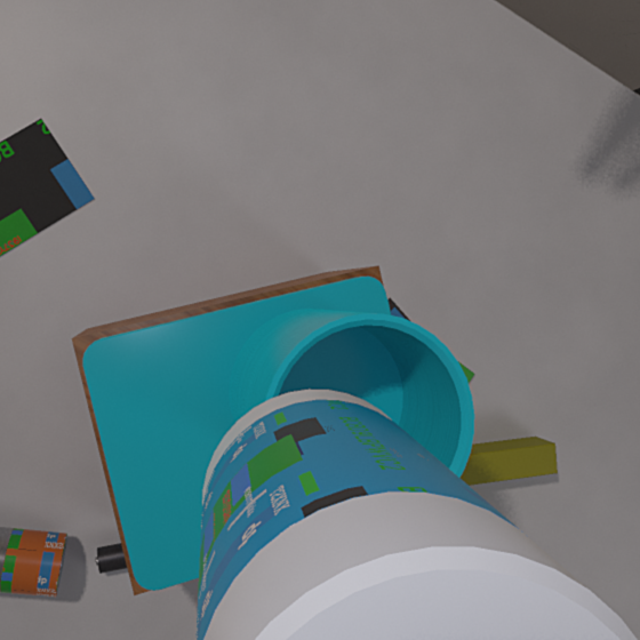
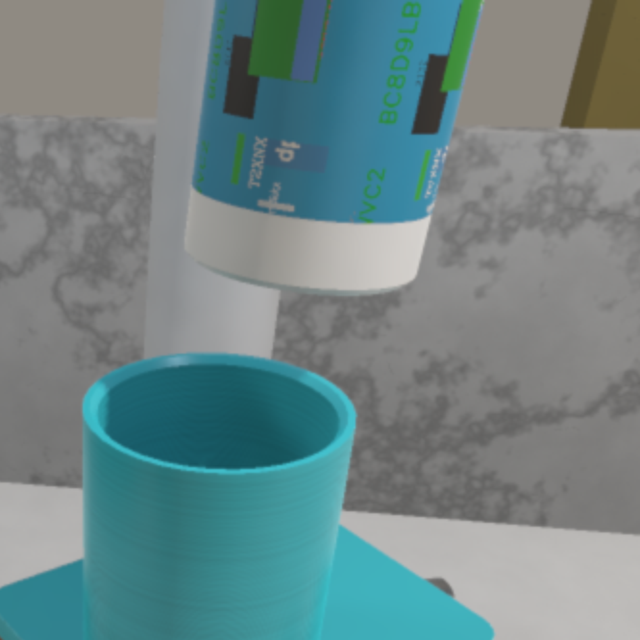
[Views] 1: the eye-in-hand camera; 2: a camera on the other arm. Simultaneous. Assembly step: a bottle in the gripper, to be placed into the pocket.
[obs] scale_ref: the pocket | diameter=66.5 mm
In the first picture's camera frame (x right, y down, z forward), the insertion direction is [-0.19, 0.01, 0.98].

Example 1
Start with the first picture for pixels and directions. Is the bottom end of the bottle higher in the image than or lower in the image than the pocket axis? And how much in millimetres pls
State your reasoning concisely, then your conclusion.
Leading end at x=313, y=497, pocket at x=371, y=424
Gap along the axis ≈ 31.9 mm
Pushed straight in, it lands at x=290, y=471
Its miss has a component of 43.6 px down in the image
Scale that way ≈ 3.01 px/mm
Offset = 43.6 / 3.01 = 14.5 mm
Answer: 14.5 mm lower
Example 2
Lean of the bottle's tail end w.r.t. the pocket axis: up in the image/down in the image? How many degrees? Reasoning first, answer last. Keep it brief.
Leading end at x=313, y=497
50 mm back along its center line: x=344, y=570
If it were straight, that would be at x=367, y=560
The difference has a component of 9.0 px down in the image
At about 4.6 px/mm, that's 9.0 / 4.6 = 2.0 mm
Its tail end leans asin(2.0 / 50) = 2° that way, so its leading end points up in the image
Answer: 2 degrees down
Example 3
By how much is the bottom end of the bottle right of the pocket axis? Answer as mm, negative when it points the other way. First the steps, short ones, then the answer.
Leading end at x=313, y=497, pocket at x=371, y=424
Gap along the axis ≈ 31.9 mm
Pushed straight in, it lands at x=290, y=471
Its miss has a component of 81.3 px left
Scale that way ≈ 2.92 px/mm
Offset = 81.3 / 2.92 = 27.8 mm
Answer: -27.8
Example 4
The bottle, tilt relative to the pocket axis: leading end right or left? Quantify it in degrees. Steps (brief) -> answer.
Leading end at x=313, y=497
50 mm back along its center line: x=344, y=570
If it were straight, that would be at x=367, y=560
The difference has a component of 22.2 px left
At about 4.43 px/mm, that's 22.2 / 4.43 = 5.0 mm
Its tail end leans asin(5.0 / 50) = 6° that way, so its leading end points right
Answer: 6 degrees right
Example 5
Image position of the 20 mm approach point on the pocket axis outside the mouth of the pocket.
x=392, y=435
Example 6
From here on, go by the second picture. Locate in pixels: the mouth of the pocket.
x=217, y=406
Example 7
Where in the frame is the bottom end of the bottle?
x=297, y=264
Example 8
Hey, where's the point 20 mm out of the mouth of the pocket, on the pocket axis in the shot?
x=222, y=337
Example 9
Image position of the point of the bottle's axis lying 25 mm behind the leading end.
x=315, y=167
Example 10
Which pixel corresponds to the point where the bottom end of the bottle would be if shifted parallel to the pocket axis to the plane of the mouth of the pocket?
x=284, y=372
